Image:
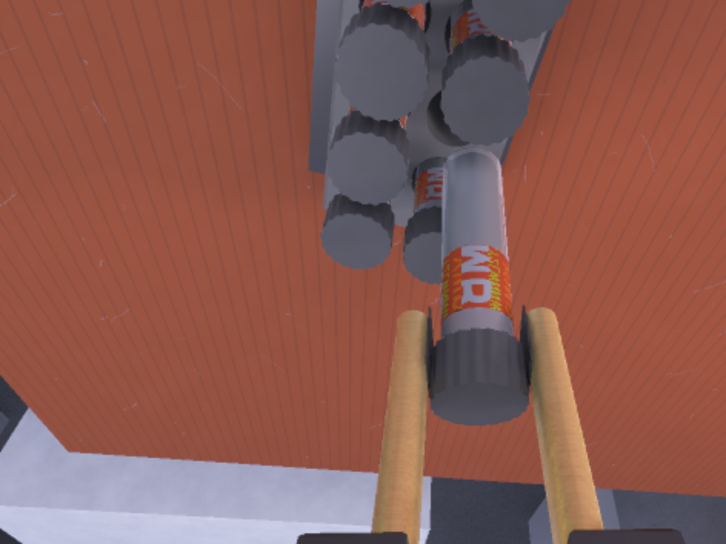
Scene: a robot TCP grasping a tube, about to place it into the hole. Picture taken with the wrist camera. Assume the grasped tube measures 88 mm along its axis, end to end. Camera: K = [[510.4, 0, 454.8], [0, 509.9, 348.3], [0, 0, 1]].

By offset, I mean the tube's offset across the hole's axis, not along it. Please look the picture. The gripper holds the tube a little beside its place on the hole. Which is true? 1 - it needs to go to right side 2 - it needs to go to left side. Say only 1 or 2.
2
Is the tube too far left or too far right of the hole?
right
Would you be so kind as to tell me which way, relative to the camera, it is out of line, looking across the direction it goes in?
Away from the camera
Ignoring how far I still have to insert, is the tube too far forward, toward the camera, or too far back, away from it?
It's too far back.
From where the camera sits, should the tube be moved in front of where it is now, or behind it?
in front
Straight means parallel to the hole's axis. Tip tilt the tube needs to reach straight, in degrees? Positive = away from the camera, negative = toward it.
+7°
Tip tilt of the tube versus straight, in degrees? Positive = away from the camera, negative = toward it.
-7°
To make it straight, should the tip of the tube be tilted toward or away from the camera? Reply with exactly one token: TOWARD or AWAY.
AWAY
